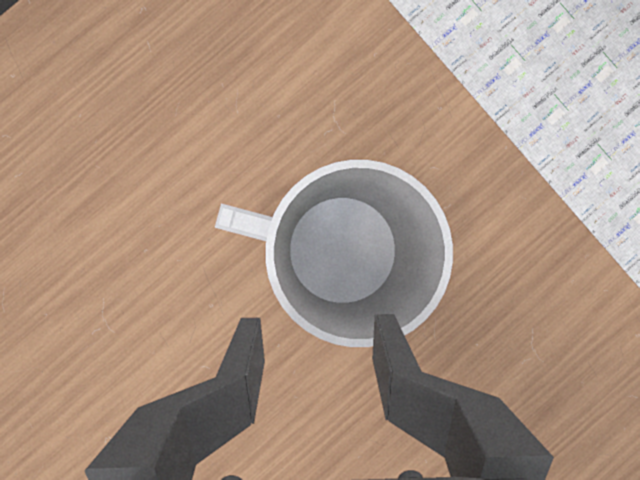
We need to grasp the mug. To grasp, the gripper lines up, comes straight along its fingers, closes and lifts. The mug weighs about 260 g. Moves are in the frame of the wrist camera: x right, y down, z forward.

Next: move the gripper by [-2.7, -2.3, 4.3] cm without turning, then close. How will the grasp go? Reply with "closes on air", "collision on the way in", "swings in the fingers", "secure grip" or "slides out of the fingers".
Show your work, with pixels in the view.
Open fingertips: [221, 267] and [303, 265]
Their height above the table: 8.9 cm
Way in: clear.
The fingers overlap it by 2.0 cm from their tips.
Width at the pads: 0.6 cm
Once gripped, the pads press on it about 10° from head-on.
Weight: about 260 g
Center of mass: [338, 248]
The pads can hold that.
Answer: secure grip
